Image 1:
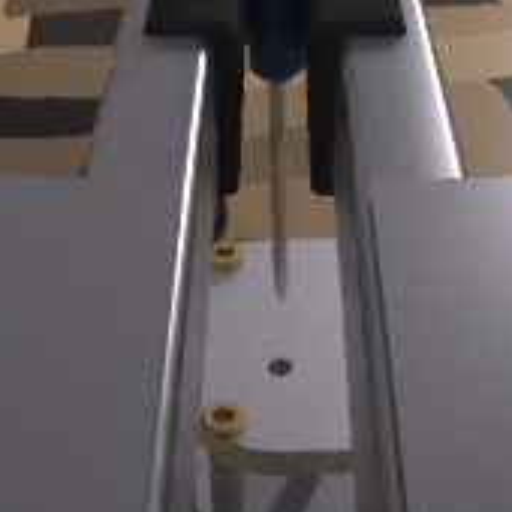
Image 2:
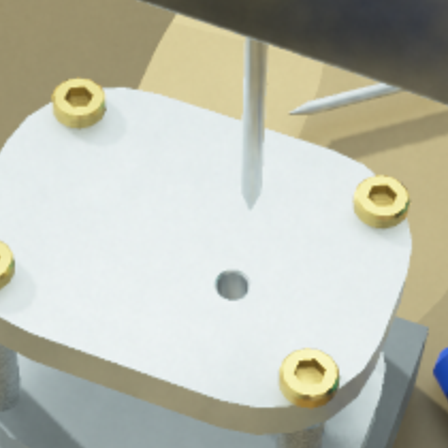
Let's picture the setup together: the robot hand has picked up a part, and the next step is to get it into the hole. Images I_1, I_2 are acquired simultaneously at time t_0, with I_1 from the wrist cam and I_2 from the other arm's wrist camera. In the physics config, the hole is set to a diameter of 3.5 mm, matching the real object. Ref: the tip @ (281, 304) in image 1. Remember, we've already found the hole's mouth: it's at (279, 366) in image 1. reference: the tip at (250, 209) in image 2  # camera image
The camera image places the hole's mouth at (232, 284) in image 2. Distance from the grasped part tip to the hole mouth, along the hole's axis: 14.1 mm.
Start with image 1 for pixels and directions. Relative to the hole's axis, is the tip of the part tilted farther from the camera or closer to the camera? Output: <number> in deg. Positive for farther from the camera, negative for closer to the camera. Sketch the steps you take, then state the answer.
If it were straight, the part would be seen about 47° from end-on
It's seen about 49° from end-on
Its upper end leans 49 - 47 = 2° farther from the camera, so its tip points closer to the camera
Answer: -2

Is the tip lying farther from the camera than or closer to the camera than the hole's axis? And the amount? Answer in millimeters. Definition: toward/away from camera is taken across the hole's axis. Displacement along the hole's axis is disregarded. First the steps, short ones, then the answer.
Image 1: tip at (281, 304), hole at (279, 366)
Image 2: tip at (250, 209), hole at (232, 284)
Let g be the gap along the axis, d the offset away from image 1's camera, and s the offset to the right in image 1
s ≈ 0.3 mm
In image 1 it looks 9.0 mm out along the axis: 0.7 g + 0.72 d = 9.0
In image 2 it looks 1.2 mm across the axis (right is positive): -0.94 d + 0.33 s = 1.2
Solving: g = 14.1 mm, d = -1.2 mm
Answer: closer, 1.2 mm

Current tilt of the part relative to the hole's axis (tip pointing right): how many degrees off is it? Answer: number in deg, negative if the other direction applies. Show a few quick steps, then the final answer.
Tip at (281, 304)
30 mm back along its center line: (278, 127)
If it were straight, that would be at (282, 131)
The difference has a component of 4.3 px left
At about 7.83 px/mm, that's 4.3 / 7.83 = 0.5 mm
Its upper end leans asin(0.5 / 30) = 1° that way, so its tip points right
Answer: 1
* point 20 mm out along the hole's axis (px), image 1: (279, 268)
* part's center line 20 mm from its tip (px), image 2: (255, 81)
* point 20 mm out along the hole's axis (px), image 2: (242, 171)
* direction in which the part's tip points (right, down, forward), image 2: [-0.02, 0.62, 0.79]
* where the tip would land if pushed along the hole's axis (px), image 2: (243, 286)
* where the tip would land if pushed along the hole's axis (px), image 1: (281, 372)

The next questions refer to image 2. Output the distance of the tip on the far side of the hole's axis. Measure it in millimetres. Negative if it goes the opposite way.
-0.1
